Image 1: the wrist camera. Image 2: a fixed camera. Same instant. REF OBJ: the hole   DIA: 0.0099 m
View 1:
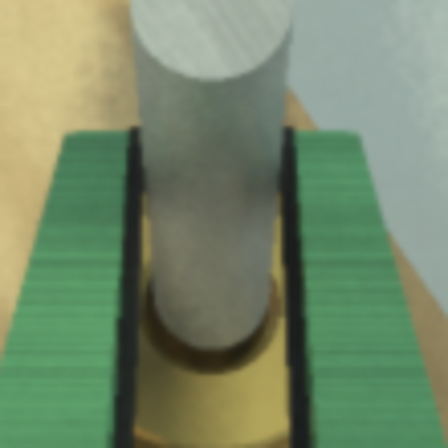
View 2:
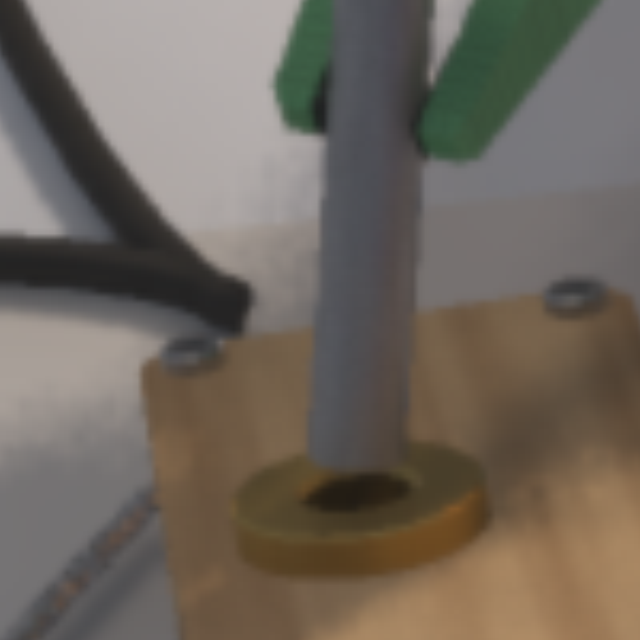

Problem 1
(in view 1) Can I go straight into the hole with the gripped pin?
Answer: Not yet. Tilt the gripped pin's rear end 5° right and 10° away from the camera, pivoting on its tip. Then guide it straight in.
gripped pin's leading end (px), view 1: (211, 289)
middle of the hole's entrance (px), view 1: (208, 302)
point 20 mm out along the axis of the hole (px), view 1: (245, 194)
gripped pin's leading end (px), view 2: (355, 456)
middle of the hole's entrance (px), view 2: (357, 486)
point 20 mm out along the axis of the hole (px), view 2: (329, 280)
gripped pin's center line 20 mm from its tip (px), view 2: (368, 243)
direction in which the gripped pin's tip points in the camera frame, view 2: [-0.07, 0.96, 0.29]
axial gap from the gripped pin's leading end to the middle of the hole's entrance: 2.9 mm
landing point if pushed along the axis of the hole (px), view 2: (359, 486)
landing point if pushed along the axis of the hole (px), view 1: (206, 303)
